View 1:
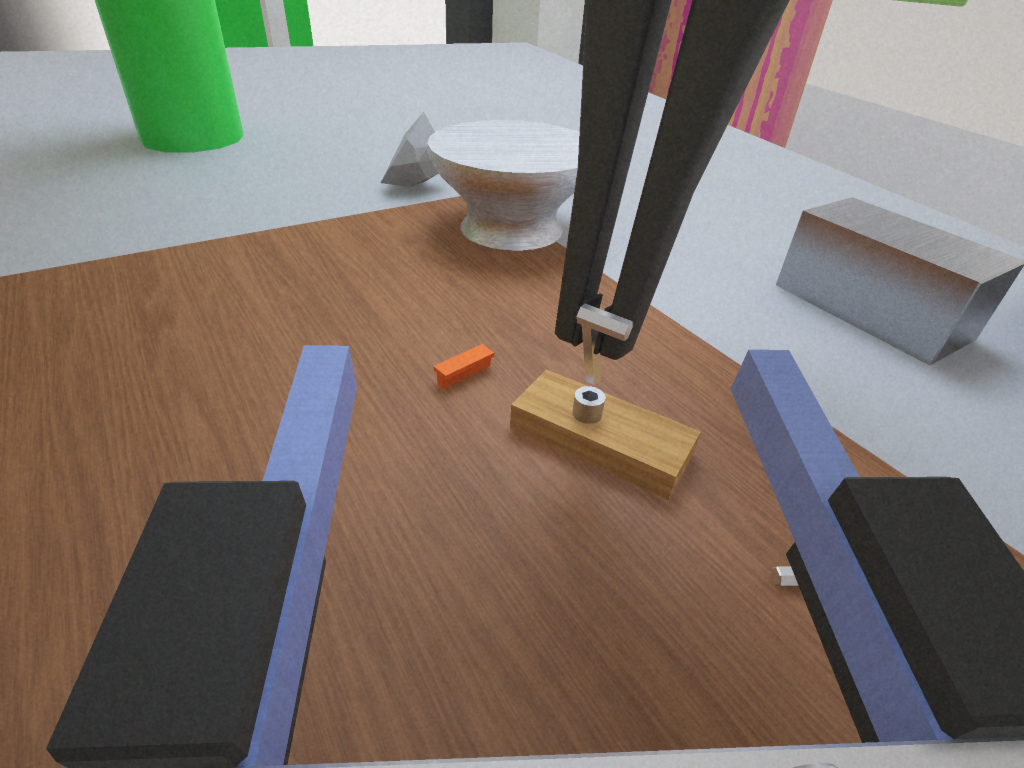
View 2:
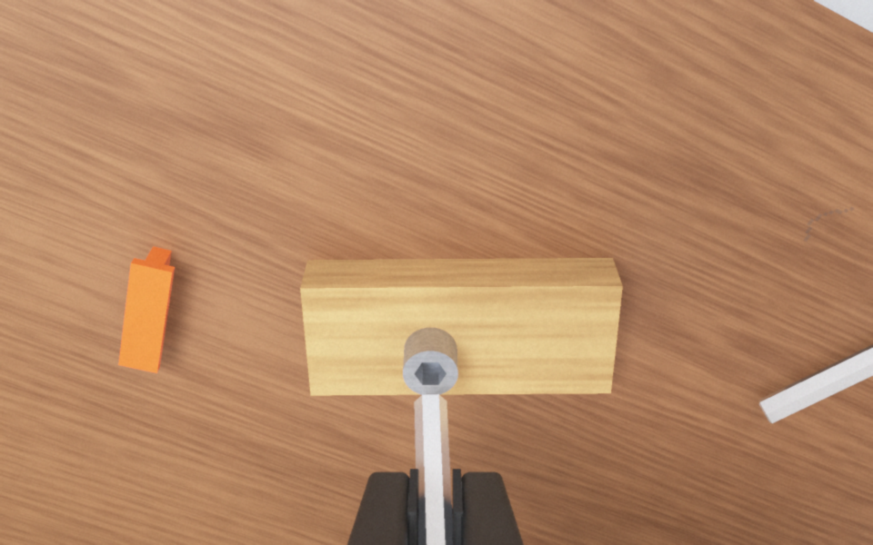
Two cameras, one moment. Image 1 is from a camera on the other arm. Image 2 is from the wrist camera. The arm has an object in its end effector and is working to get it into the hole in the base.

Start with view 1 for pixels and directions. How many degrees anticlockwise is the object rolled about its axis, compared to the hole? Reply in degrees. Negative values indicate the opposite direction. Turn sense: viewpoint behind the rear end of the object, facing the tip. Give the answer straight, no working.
0
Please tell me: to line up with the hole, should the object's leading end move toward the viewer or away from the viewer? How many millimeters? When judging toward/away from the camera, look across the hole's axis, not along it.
0.0 mm
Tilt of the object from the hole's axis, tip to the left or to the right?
right
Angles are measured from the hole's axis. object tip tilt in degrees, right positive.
6
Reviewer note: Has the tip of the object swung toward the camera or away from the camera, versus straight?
The tip has swung 23° away from the camera.
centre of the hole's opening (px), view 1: (590, 395)
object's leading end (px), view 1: (593, 377)
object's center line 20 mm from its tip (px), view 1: (591, 344)
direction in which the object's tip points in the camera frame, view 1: [0.14, 0.50, 0.85]
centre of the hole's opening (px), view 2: (430, 373)
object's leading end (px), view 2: (430, 399)
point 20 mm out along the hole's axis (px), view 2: (429, 443)
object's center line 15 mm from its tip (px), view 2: (433, 476)
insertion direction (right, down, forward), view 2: [0.00, -0.50, 0.87]
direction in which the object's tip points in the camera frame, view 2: [-0.04, -0.80, 0.60]
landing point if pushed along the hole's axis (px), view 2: (430, 373)
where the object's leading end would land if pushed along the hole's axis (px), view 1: (590, 395)
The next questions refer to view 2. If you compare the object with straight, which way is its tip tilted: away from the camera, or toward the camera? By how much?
Toward the camera, 24 degrees
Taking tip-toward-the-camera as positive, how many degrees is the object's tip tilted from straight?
24 degrees
